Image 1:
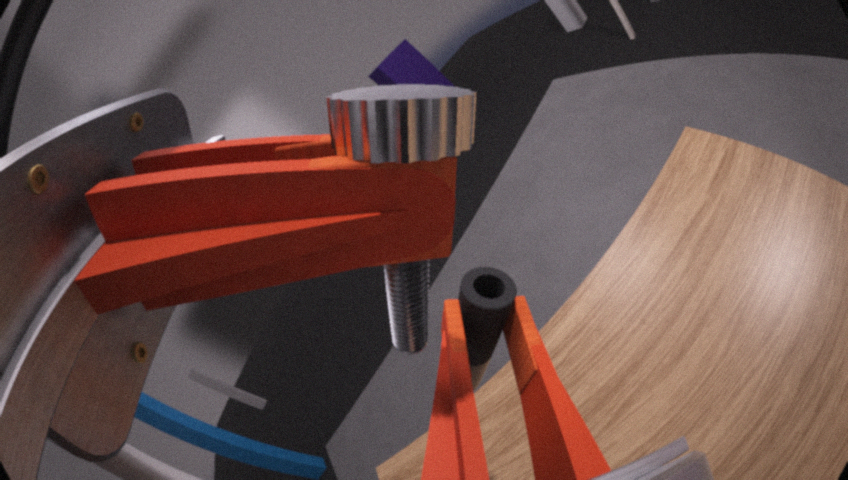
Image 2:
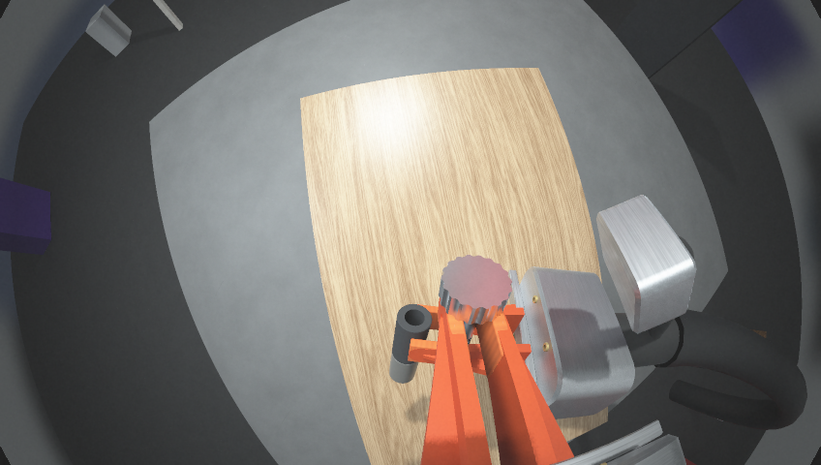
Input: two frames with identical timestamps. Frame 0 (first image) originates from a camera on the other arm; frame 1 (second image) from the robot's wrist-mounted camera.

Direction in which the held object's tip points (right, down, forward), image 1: [0.00, 0.82, 0.57]
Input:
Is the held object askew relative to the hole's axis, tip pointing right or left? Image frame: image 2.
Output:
Right
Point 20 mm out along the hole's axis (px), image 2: (419, 294)
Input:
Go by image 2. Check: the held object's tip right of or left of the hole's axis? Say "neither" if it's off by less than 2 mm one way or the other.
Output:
Right
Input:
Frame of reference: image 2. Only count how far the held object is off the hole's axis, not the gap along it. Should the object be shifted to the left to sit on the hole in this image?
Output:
Yes
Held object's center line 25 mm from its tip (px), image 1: (407, 274)
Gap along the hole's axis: 0.5 mm
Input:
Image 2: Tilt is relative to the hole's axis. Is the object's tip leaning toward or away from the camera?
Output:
It's leaning away from the camera.
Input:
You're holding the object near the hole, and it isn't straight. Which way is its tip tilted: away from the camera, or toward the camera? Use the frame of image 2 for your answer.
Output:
away
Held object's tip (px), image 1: (410, 340)
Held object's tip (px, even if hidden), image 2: (450, 364)
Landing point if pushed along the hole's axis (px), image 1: (410, 341)
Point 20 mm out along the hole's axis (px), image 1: (500, 239)
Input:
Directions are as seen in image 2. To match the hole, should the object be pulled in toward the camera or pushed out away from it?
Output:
Pushed out
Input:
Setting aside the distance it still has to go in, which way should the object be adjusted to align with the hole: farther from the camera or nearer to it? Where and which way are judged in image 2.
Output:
Farther
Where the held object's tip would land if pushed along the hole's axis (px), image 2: (450, 365)
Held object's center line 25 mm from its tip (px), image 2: (458, 340)
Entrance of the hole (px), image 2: (414, 317)
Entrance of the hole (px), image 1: (489, 286)
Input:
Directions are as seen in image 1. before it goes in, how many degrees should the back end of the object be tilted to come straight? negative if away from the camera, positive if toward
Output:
+4°
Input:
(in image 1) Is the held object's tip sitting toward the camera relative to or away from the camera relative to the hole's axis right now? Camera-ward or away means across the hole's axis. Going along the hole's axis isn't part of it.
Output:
Toward
